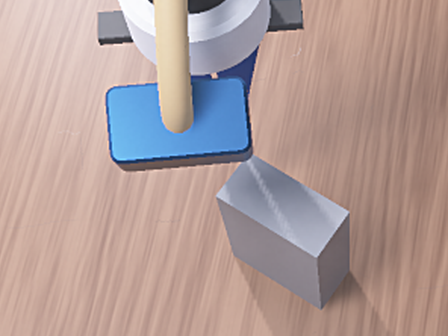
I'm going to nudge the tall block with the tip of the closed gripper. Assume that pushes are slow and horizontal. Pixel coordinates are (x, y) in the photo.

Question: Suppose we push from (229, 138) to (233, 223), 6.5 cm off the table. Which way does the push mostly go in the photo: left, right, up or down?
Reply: down

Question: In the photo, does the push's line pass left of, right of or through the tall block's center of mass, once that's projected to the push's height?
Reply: Left of it

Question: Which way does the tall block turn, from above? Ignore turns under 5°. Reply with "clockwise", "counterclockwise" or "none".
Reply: counterclockwise
